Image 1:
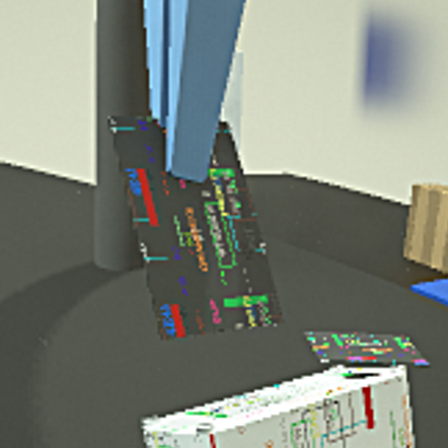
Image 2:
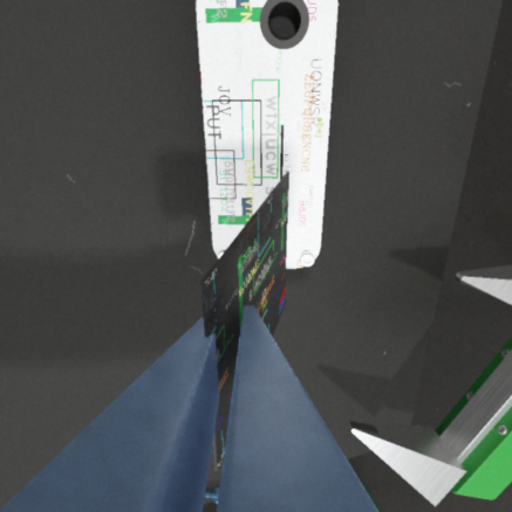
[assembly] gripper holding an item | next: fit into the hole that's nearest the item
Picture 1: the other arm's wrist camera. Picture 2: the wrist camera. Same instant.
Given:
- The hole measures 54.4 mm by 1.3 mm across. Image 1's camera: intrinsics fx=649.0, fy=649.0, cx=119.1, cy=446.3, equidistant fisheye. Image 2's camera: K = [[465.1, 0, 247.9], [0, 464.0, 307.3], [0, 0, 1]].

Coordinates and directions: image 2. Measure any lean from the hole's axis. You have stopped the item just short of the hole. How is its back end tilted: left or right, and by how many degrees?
Left, 10°

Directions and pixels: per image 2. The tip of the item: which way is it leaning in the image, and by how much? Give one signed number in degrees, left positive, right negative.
-10°

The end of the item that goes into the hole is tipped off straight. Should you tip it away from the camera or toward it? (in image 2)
toward

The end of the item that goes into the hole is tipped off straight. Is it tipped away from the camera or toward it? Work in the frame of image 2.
away

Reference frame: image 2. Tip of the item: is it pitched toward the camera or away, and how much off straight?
Away, 3°

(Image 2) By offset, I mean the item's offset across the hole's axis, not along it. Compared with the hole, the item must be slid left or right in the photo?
Left

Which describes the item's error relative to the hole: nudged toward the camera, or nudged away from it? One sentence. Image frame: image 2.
It's nudged away from the camera.

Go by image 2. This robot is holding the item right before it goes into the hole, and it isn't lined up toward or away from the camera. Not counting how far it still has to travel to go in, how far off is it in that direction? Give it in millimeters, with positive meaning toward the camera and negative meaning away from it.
-8.7 mm
